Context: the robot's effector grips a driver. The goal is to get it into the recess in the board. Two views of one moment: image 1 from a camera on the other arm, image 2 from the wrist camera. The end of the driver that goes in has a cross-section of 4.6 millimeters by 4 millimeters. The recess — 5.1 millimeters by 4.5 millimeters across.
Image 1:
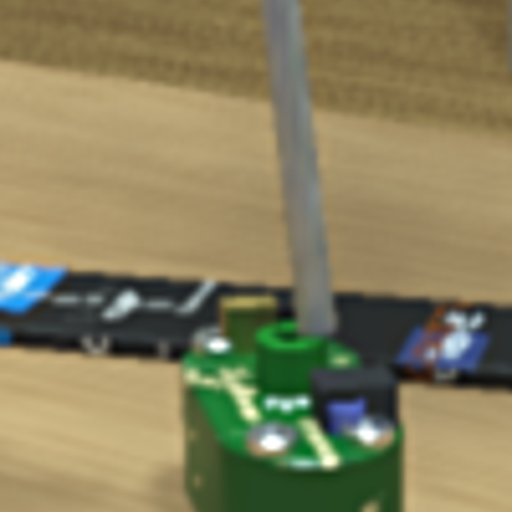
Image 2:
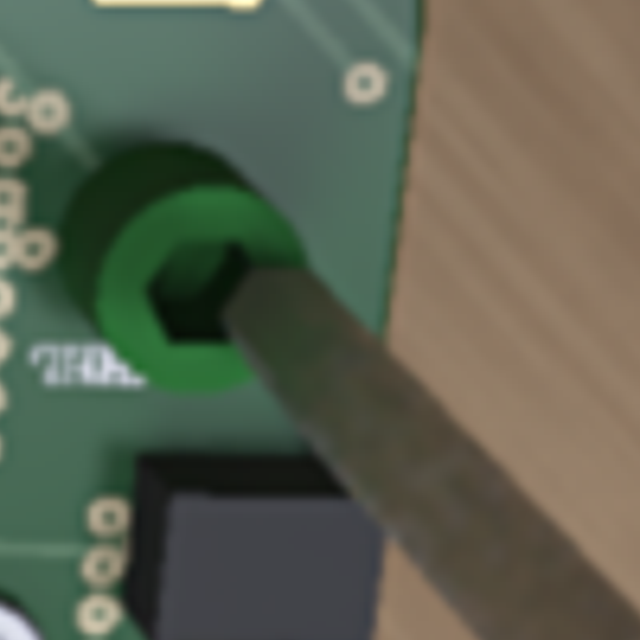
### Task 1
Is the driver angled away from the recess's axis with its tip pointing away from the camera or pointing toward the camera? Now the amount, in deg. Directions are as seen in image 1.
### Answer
Toward, 3°
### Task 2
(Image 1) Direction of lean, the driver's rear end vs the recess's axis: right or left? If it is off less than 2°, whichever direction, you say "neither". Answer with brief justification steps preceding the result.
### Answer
Tip at (317, 333)
30 mm back along its center line: (290, 91)
If it were straight, that would be at (313, 93)
The difference has a component of 23.9 px left
At about 8.47 px/mm, that's 23.9 / 8.47 = 2.8 mm
Its rear end leans asin(2.8 / 30) = 5° that way, so its tip points right
=> Left
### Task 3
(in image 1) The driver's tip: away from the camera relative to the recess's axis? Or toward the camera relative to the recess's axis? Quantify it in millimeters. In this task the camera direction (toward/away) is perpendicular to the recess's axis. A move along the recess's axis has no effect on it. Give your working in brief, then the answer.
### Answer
Image 1: tip at (317, 333), recess at (291, 335)
Image 2: tip at (277, 315), recess at (204, 291)
Let g be the gap along the axis, d the offset away from image 1's camera, and s the offset to the right in image 1
s ≈ 3.1 mm
In image 1 it looks 0.3 mm out along the axis: 0.94 g + 0.34 d = 0.3
In image 2 it looks 1.5 mm across the axis (right is positive): 0.84 d + 0.54 s = 1.5
Solving: g = 0.4 mm, d = -0.2 mm
=> Toward, 0.2 mm
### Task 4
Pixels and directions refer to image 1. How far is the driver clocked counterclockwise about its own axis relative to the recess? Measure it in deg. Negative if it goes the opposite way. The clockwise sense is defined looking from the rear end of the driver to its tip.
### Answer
0
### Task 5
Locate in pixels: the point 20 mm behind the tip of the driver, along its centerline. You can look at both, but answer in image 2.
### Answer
(395, 446)
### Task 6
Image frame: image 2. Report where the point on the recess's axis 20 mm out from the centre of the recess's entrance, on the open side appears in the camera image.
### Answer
(354, 460)
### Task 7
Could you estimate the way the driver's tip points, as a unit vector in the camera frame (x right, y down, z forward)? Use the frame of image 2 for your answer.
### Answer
[-0.01, -0.23, 0.97]
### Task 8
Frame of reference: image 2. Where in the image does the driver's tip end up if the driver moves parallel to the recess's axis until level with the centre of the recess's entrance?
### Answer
(274, 312)
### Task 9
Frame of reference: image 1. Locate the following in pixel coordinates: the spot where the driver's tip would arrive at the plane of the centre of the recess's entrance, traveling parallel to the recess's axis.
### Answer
(317, 336)
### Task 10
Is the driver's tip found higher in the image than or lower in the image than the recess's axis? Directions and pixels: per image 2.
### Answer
Lower
